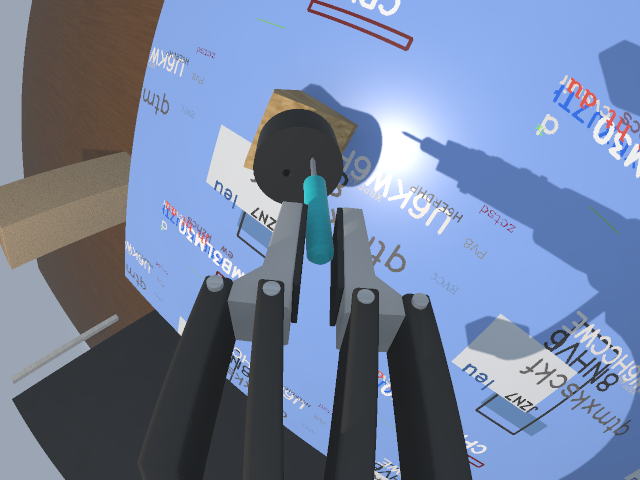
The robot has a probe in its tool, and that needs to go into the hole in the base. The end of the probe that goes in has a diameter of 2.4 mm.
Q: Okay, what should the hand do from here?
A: Swing the probe's back end 6° toward the viewer, pivoting on its tip. Move the probe 14.2 mm to the left and 23.7 mm away from the viewer. Then slide it straight in.

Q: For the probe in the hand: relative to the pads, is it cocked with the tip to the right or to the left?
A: Left
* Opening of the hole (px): (286, 173)
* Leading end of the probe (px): (312, 157)
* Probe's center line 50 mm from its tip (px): (318, 227)
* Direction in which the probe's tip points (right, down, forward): [-0.06, -0.71, 0.70]
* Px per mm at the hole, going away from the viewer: 1.5
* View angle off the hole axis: 28°
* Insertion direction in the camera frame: [-0.08, -0.64, 0.77]
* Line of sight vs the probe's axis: 31°
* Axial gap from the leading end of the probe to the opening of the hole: 29.8 mm
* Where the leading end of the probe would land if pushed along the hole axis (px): (309, 135)
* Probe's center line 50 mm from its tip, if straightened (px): (320, 217)
